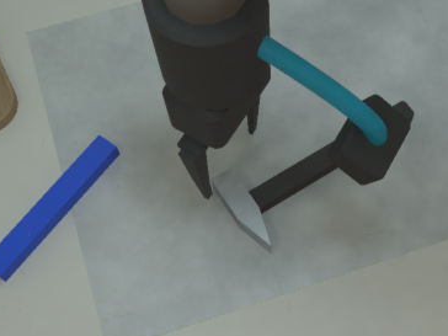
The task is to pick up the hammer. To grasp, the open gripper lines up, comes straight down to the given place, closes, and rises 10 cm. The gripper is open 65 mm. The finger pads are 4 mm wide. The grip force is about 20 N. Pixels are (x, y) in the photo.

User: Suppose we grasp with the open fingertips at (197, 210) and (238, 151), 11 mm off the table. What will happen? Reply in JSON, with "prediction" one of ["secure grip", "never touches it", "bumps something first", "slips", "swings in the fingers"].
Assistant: {"prediction": "slips"}
